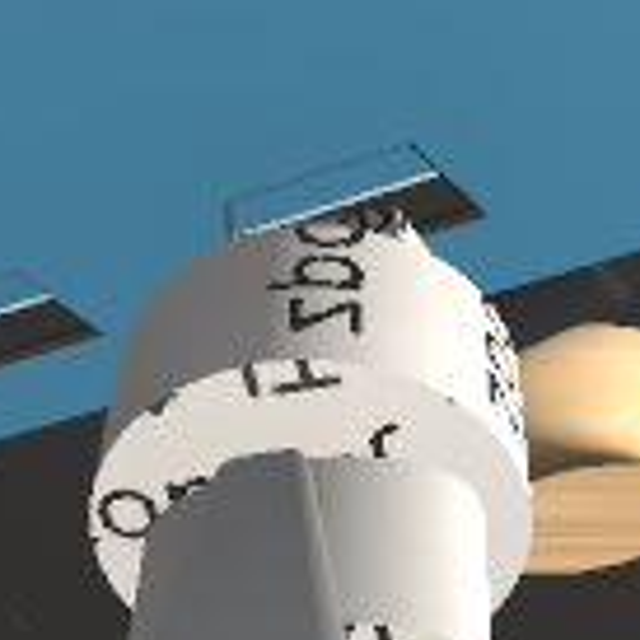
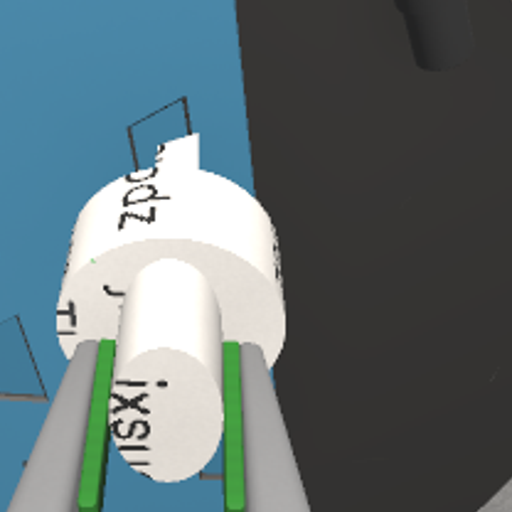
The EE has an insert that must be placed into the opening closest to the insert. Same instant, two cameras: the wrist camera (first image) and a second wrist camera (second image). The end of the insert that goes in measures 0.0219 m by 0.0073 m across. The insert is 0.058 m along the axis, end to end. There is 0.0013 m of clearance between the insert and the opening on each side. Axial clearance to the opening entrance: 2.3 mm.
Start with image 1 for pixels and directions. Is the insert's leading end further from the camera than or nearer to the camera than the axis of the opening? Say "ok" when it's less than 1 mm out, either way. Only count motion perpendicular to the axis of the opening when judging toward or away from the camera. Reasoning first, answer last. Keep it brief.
Image 1: tip at x=323, y=250, opening at x=337, y=216
Image 2: tip at x=178, y=181, opening at x=166, y=167
Let g be the gap along the axis, d the offset away from image 1's camera, and s the offset to the right in image 1
s ≈ -1.4 mm
In image 1 it looks 3.2 mm out along the axis: 0.64 g + 0.77 d + 0.01 s = 3.2
In image 2 it looks 1.7 mm across the axis (right is positive): 0.94 d + 0.34 s = 1.7
Solving: g = 2.2 mm, d = 2.3 mm
So: Further
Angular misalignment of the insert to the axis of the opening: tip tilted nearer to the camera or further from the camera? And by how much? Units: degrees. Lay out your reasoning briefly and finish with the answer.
Tip at x=323, y=250
30 mm back along its center line: x=315, y=446
If it were straight, that would be at x=332, y=479
The difference has a component of 31.1 px nearer to the camera
At about 7.72 px/mm, that's 31.1 / 7.72 = 4.0 mm
Its tail end leans asin(4.0 / 30) = 8° that way, so its tip points further from the camera
So: 8° further
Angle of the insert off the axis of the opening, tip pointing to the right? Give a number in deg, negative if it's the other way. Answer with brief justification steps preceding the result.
Tip at x=323, y=250
30 mm back along its center line: x=315, y=446
If it were straight, that would be at x=332, y=479
The difference has a component of 15.4 px to the left
At about 11.64 px/mm, that's 15.4 / 11.64 = 1.3 mm
Its tail end leans asin(1.3 / 30) = 2° that way, so its tip points to the right
So: +2
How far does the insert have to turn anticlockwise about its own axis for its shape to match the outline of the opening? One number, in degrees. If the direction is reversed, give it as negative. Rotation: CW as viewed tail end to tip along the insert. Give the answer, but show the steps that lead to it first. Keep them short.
Across its tip, its midline runs from x=226, y=267 to x=423, y=232
Matched to the opening, that would run from x=231, y=279 to x=419, y=220
So it's rolled about 8° clockwise
So: +8
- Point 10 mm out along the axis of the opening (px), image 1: x=340, y=284
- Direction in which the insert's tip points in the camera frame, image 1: [0.02, -0.66, 0.75]
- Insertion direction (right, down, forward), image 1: [-0.03, -0.76, 0.65]
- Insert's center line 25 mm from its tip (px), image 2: x=174, y=265
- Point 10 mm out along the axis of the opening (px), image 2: x=171, y=196
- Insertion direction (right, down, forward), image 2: [-0.12, -0.64, 0.75]
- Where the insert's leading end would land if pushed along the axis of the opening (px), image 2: x=176, y=175
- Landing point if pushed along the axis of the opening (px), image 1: x=323, y=234
